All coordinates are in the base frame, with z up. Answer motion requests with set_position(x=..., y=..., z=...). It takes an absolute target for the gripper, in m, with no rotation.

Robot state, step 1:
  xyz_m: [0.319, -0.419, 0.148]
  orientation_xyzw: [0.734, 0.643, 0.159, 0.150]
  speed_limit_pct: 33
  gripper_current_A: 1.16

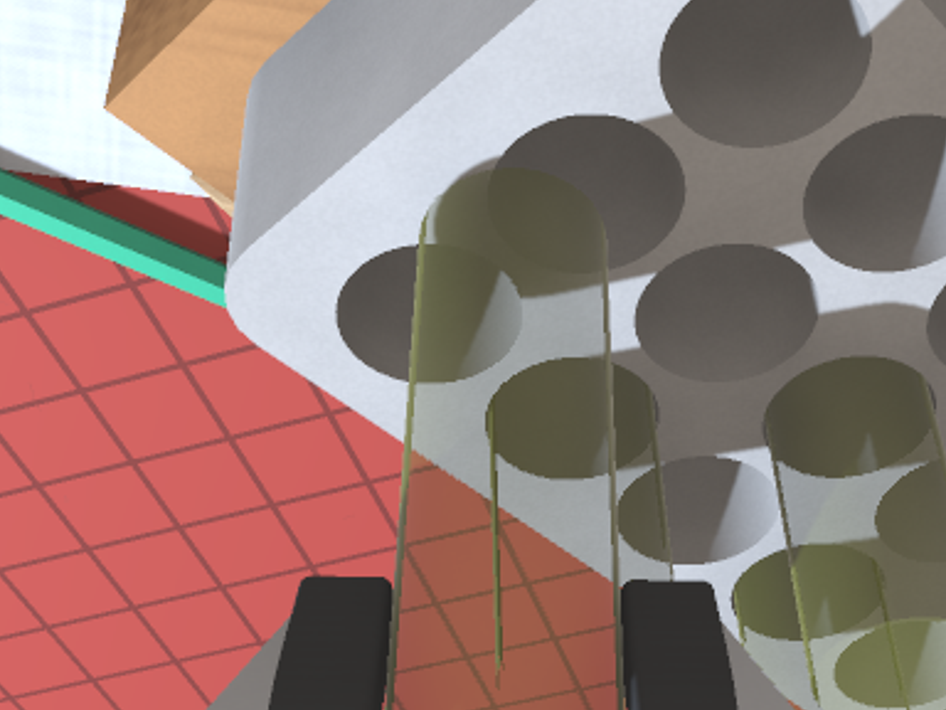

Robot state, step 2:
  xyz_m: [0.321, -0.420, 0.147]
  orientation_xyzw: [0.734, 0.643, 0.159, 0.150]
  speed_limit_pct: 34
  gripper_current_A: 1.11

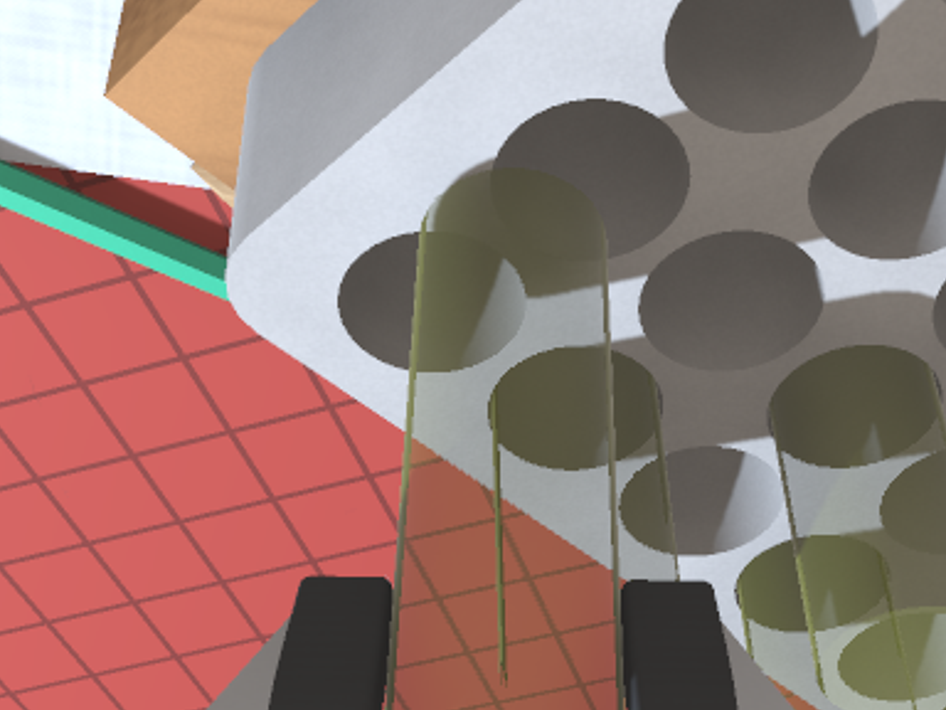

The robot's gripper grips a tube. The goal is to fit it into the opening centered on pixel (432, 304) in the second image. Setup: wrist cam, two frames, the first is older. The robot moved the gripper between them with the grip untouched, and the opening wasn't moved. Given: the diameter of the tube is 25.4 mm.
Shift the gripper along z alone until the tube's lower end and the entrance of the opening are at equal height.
set_position(x=0.321, y=-0.420, z=0.145)
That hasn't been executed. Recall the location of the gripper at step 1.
[0.319, -0.419, 0.148]
